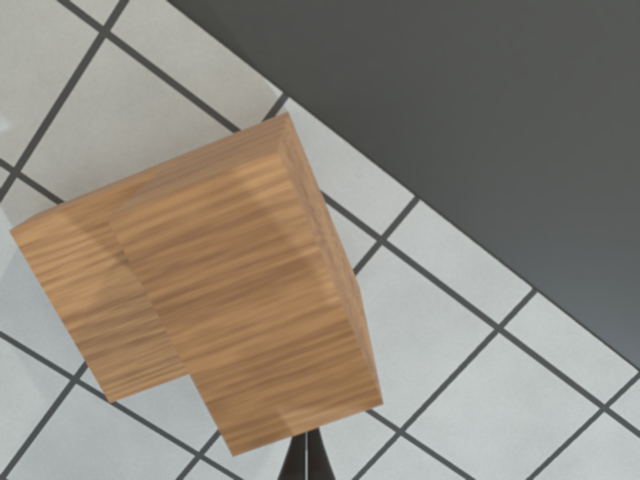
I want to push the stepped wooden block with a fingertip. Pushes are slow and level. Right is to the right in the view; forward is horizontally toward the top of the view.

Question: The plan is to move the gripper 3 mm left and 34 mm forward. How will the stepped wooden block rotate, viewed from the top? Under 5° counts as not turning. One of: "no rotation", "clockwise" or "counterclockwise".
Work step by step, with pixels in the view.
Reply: The push goes from (306, 433) to (292, 312).
In the view, it goes mostly up.
The center of mass is at (229, 267). Projected to the push's height, it's at (227, 271).
The push's line passes right of the center of mass.
Pushing up, right of the center of mass, turns it counterclockwise.
Answer: counterclockwise

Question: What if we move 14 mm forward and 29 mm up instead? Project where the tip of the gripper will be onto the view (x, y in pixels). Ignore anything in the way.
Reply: (305, 464)

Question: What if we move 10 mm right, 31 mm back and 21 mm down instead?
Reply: (341, 478)
